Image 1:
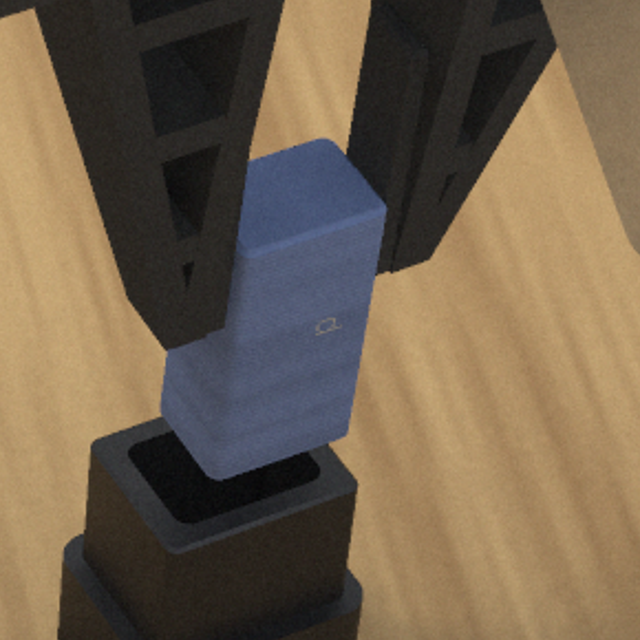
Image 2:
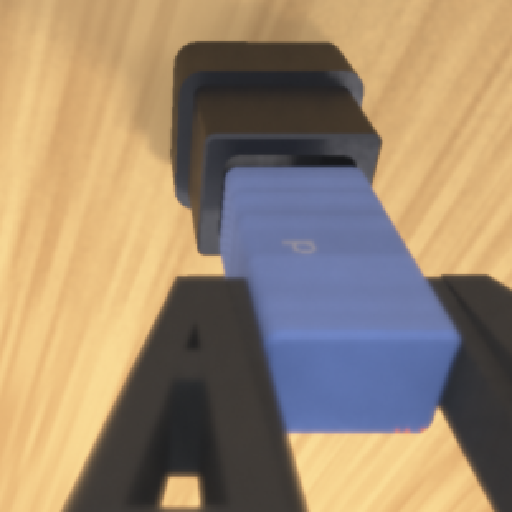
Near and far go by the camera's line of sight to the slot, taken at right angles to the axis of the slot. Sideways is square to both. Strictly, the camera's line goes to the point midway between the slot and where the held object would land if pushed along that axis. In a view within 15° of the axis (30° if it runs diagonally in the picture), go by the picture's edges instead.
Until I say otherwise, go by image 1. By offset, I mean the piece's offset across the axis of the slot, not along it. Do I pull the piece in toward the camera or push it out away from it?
Push it out away from the camera, 1 mm.

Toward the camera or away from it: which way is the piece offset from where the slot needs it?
Toward

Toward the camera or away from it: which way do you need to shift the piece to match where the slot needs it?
Away

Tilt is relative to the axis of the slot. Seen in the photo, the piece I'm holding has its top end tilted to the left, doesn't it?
No

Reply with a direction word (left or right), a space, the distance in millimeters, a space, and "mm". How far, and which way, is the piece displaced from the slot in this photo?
right 2 mm

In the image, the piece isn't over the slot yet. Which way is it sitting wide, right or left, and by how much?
Right, 2 mm

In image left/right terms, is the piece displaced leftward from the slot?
No
